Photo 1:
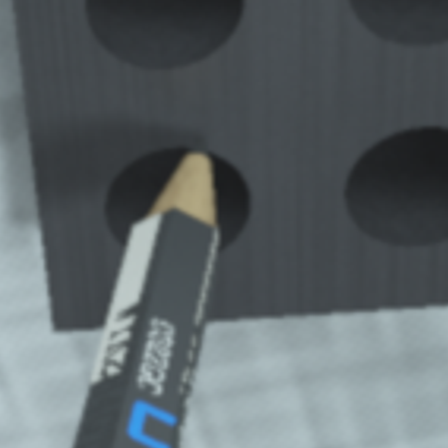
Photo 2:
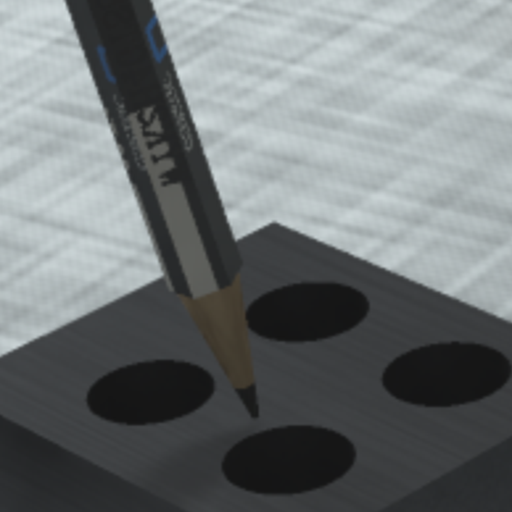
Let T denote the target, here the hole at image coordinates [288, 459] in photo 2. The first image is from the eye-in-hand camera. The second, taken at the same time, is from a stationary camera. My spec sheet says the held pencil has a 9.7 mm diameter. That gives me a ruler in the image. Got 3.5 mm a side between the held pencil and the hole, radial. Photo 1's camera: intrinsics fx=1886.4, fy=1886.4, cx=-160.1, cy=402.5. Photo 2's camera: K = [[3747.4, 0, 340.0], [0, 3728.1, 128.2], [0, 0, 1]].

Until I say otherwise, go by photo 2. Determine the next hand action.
Swing the held pencil's rear end 10.5 degrees right and 2.1 degrees away from the camera, pivoting on its leading end. Shift the held pencil 3 mm right and 10 mm towards the camera. Then push it straight in.
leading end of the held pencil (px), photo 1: (202,140)
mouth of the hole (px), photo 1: (177,207)
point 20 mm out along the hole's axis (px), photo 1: (184,319)
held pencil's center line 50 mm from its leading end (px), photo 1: (133,420)
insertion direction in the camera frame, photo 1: [0.09, -0.68, 0.73]
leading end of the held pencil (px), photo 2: (255,416)
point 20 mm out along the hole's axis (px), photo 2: (271,318)
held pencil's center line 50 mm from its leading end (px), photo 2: (136,79)
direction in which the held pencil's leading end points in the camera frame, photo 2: [0.27, 0.84, 0.46]
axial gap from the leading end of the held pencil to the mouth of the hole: 1 mm
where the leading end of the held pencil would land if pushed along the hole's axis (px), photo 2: (256,424)
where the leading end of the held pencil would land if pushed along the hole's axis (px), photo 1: (202,134)

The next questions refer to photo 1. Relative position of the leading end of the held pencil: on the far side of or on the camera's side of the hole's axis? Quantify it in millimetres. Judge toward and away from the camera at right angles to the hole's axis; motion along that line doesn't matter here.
camera's side, 10 mm

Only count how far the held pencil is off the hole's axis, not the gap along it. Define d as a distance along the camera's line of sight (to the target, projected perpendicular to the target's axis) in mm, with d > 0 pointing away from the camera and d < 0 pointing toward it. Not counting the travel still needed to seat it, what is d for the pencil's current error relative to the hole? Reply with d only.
-10
